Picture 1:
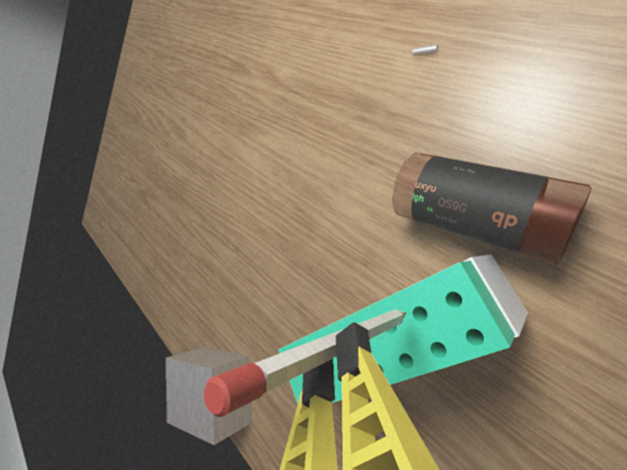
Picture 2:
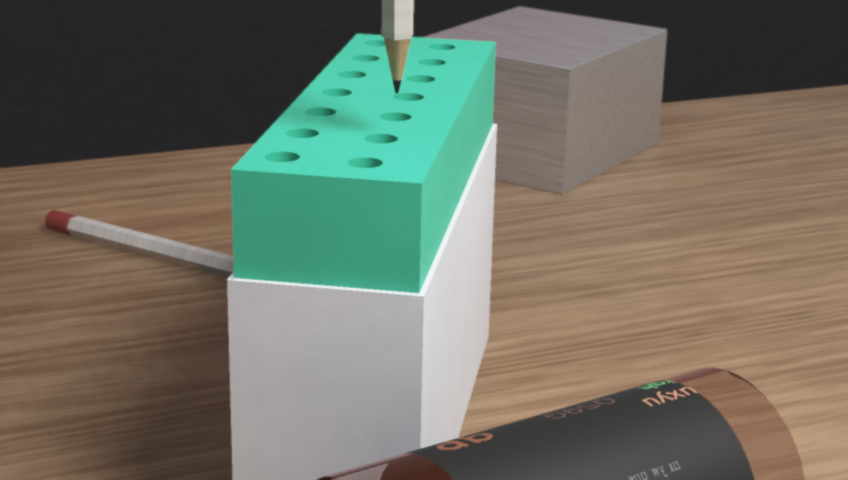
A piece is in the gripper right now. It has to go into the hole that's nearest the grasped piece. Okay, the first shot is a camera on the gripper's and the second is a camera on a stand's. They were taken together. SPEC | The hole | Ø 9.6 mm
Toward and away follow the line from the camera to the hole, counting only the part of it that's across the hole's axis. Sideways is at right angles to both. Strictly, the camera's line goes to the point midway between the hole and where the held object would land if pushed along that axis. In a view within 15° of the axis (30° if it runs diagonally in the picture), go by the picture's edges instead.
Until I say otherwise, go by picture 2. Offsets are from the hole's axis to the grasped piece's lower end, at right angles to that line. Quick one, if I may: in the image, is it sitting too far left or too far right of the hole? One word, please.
right

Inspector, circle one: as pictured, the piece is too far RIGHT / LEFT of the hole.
Right

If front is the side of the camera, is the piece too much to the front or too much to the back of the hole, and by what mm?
Too much to the back, 2.3 mm.

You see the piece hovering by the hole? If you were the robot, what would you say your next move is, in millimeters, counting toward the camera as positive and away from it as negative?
+2.3 mm

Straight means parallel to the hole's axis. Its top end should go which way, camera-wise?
Away from the camera.

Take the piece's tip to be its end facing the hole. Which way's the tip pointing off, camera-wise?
Away from the camera.

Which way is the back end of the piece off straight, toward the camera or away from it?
Toward the camera, by 3°.
